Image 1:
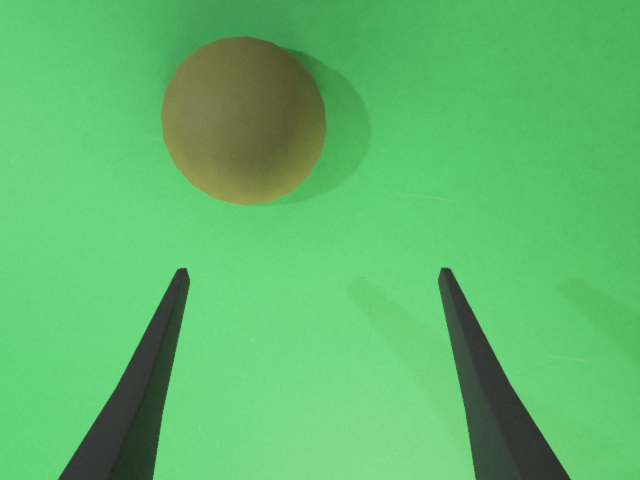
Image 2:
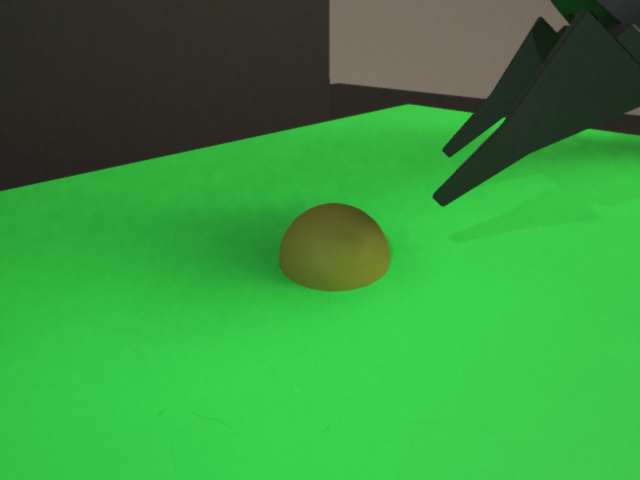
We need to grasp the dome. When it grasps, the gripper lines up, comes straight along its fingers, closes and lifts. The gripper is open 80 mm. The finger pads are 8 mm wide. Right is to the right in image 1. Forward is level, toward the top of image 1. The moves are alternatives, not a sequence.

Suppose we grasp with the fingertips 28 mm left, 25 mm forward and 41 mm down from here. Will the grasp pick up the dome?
No

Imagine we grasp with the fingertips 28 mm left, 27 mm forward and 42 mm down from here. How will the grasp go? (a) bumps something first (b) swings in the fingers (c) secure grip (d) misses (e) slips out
e

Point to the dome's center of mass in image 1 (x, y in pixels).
(241, 119)

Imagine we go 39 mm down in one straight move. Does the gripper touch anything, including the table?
No

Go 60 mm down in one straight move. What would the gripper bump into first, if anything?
The table

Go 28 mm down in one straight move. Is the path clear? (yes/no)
yes
